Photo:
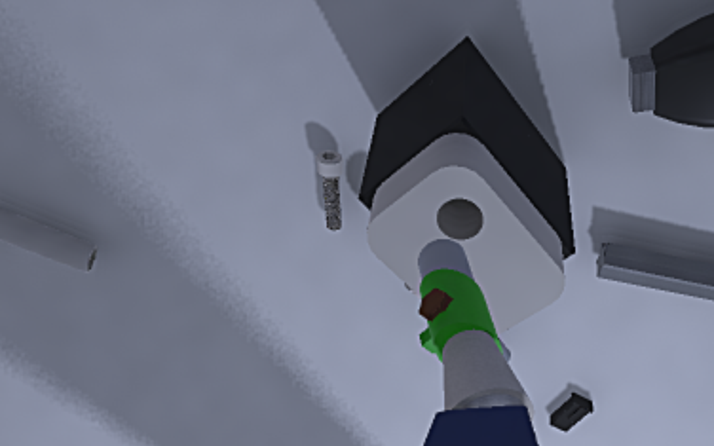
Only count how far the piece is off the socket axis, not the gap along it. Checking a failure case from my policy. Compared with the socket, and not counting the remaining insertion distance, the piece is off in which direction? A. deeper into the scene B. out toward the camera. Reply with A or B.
A
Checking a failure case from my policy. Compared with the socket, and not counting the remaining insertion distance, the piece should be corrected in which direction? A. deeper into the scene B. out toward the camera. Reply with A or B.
B
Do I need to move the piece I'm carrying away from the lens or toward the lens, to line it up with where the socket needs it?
I need to move it toward the lens.
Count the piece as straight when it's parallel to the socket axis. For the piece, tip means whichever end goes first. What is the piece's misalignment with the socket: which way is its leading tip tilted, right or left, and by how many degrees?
Left, 13 degrees
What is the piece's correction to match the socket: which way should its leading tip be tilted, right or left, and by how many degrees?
Right, 13 degrees
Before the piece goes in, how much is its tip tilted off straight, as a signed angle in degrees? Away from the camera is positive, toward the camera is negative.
+2°
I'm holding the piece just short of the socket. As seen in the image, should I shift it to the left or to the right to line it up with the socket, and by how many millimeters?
To the right, 4.3 mm
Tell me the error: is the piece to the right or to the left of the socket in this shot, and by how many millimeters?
To the left, 4.3 millimeters
